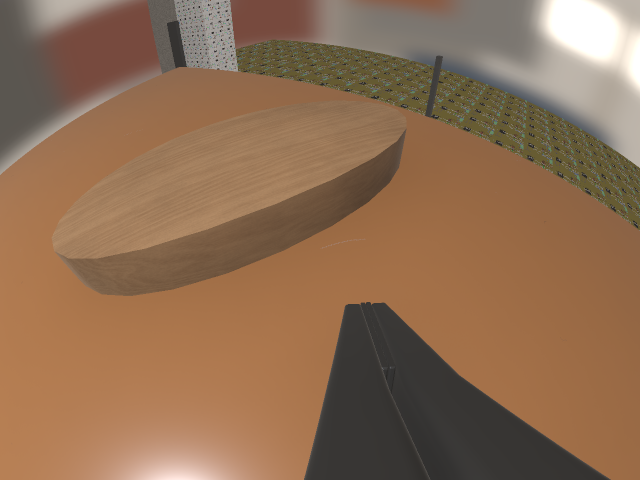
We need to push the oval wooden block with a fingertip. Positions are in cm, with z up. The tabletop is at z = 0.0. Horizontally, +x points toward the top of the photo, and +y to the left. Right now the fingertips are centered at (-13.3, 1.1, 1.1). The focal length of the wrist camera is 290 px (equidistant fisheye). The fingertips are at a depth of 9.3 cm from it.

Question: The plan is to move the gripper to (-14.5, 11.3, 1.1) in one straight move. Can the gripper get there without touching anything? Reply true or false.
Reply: true
